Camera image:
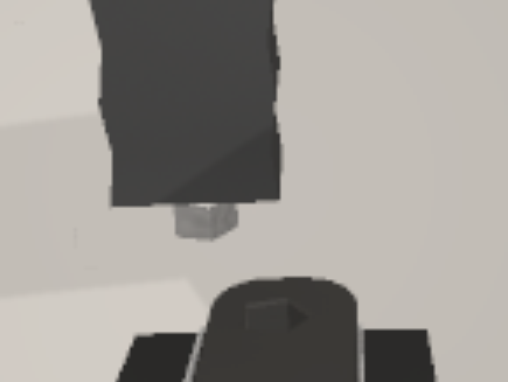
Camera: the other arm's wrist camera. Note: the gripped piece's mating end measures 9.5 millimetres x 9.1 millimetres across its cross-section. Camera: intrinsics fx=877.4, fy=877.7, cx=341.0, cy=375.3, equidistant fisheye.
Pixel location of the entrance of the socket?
(274, 315)
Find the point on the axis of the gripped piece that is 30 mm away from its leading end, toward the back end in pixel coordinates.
(192, 33)
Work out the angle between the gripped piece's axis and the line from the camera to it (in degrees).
66°
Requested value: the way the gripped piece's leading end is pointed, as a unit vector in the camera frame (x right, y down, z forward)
[0.00, 0.83, 0.56]
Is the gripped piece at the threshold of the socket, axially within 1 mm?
no
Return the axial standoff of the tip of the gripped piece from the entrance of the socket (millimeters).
11.1 mm
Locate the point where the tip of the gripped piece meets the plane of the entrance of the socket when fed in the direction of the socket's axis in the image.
(211, 293)
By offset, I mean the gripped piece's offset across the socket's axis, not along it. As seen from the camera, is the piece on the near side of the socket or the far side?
far
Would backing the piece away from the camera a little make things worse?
Yes
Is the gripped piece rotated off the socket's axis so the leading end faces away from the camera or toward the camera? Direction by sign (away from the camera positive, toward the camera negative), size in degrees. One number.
1
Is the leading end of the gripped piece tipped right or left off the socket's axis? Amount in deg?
left, 1°
